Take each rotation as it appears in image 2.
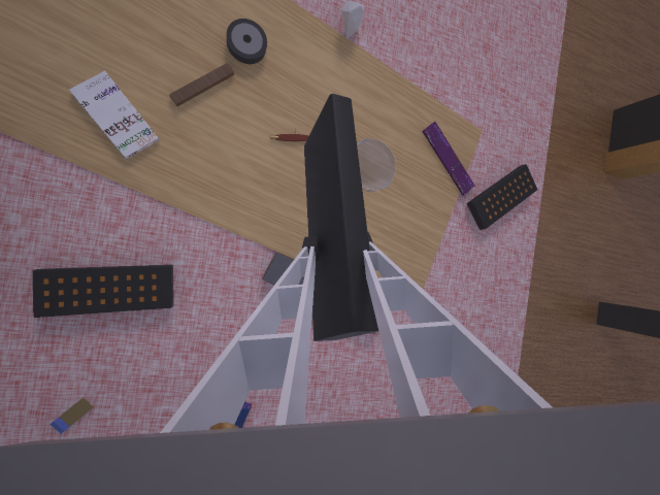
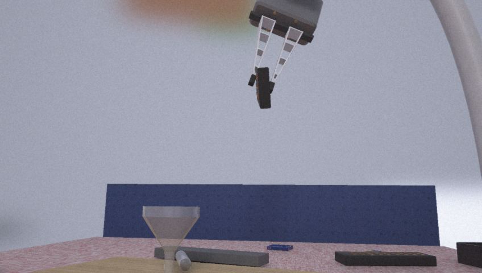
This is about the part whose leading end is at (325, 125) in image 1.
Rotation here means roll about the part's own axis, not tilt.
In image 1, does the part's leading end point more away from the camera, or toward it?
away
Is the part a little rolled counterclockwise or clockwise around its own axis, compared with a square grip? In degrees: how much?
counterclockwise, 25°
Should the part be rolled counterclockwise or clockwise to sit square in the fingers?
clockwise
